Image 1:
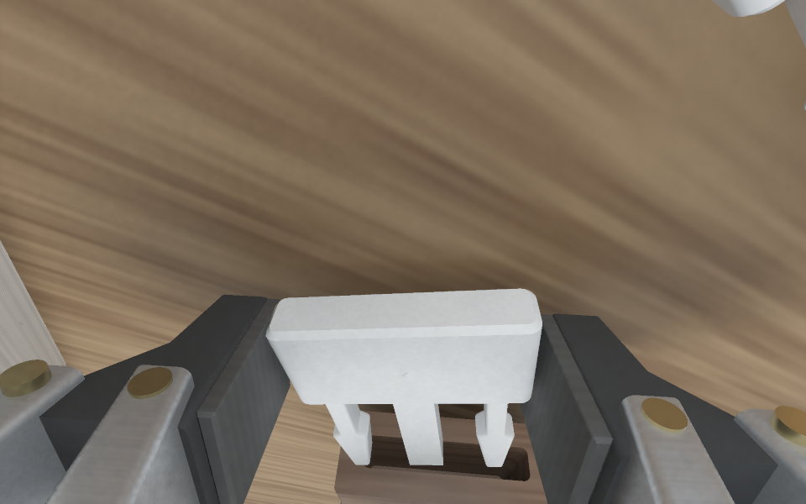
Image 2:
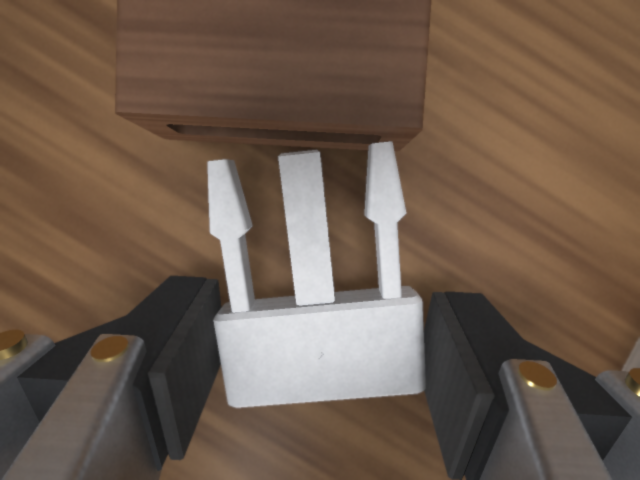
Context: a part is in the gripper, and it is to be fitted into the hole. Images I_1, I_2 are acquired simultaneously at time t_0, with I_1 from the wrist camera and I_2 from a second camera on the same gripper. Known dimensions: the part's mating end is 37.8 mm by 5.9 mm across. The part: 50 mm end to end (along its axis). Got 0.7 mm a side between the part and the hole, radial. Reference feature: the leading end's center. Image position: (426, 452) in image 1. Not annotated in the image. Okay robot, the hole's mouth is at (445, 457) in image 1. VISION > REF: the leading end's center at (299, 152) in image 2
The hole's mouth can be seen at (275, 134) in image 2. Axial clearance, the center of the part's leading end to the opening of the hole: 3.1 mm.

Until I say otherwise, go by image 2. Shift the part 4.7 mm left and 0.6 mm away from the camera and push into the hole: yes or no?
No. Tilt the part's rear end 10 degrees left and 7 degrees toward the camera, pivoting on its leading end. Then make that move, and guide it straight in.
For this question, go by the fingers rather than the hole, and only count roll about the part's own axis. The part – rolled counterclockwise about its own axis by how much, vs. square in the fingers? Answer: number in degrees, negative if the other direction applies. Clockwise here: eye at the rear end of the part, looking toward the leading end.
-1
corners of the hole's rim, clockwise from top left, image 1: (366, 434), (527, 448), (530, 481), (361, 467)
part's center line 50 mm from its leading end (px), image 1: (398, 311)
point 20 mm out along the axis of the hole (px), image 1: (455, 431)
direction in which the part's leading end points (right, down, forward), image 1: [0.13, 0.75, 0.65]
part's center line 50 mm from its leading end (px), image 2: (326, 388)
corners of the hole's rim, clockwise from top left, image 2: (162, 123), (382, 135), (376, 144), (180, 134)
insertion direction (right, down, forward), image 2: [0.05, -1.00, -0.06]
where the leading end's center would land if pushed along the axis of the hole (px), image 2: (300, 135)
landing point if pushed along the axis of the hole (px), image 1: (426, 456)
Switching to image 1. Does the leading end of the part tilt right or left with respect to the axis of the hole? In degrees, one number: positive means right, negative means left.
8
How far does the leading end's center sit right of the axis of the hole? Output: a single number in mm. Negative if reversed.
-4.7
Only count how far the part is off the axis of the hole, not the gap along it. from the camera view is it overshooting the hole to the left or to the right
to the left
